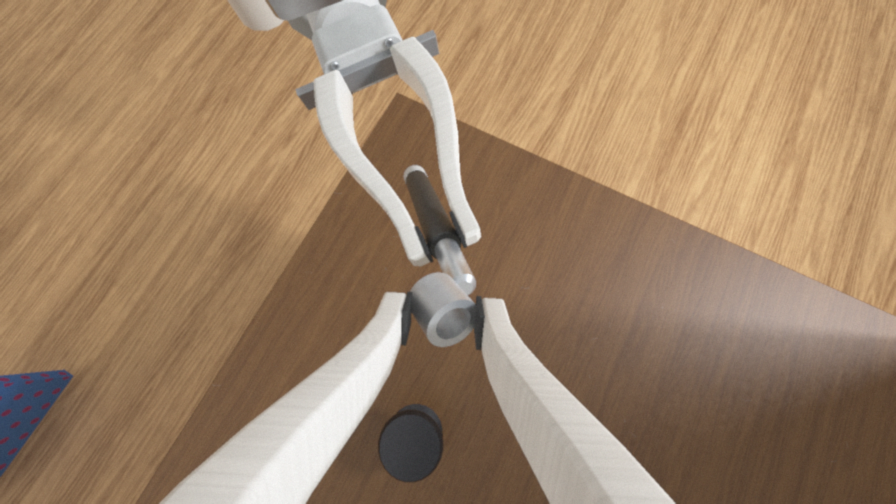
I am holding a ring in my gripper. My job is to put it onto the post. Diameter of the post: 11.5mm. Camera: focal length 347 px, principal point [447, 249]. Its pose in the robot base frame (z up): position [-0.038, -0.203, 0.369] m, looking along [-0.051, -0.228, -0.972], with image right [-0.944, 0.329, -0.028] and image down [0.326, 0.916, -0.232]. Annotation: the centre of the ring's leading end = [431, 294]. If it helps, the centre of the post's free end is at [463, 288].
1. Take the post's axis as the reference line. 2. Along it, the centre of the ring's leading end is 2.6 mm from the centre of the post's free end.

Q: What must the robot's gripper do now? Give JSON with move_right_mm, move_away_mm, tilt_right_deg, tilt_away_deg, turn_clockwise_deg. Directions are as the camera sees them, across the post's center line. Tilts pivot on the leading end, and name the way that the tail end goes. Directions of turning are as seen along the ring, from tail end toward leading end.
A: {"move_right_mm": 12.5, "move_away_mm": 5.0, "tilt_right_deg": -14, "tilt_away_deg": -5, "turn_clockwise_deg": 0}
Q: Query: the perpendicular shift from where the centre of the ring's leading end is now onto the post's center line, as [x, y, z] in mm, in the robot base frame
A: [-12.6, 3.3, -3.4]
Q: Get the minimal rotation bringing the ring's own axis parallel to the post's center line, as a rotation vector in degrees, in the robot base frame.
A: [5, 10, -10]
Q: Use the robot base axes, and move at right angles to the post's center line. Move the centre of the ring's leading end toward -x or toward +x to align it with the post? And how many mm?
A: 12.6 mm -x
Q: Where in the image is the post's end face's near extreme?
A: [461, 281]
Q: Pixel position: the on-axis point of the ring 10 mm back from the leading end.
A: [443, 310]
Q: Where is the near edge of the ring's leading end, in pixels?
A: [424, 275]
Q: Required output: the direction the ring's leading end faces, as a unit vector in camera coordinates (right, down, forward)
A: [-0.46, -0.46, 0.76]
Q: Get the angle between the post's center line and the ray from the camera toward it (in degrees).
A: 40
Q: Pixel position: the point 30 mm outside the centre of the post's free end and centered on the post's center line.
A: [487, 343]
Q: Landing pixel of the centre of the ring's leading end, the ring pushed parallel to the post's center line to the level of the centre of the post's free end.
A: [430, 290]
